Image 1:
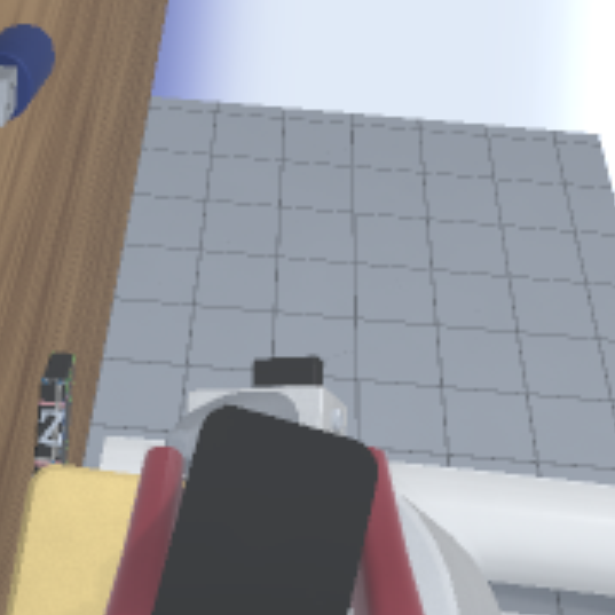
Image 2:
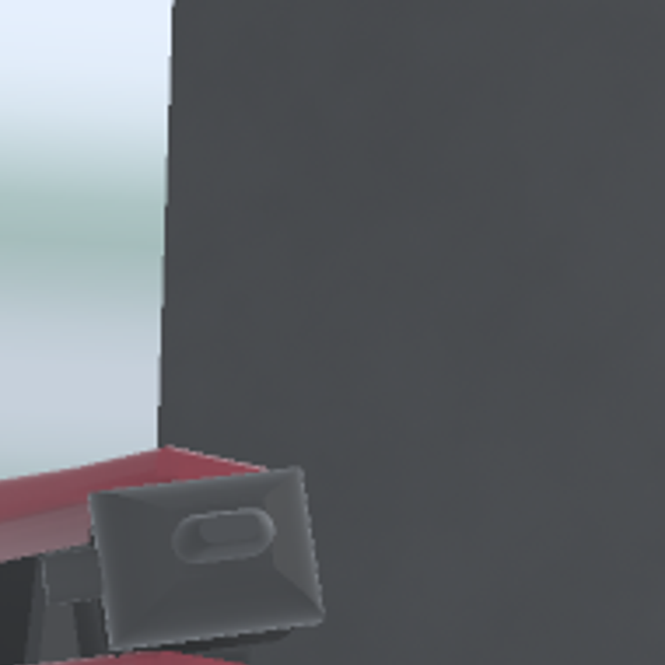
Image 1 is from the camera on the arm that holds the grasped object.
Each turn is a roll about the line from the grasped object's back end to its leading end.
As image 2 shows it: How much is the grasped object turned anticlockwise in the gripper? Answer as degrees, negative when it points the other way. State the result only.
14
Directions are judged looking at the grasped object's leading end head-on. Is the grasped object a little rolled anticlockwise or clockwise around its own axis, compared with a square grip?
Anticlockwise
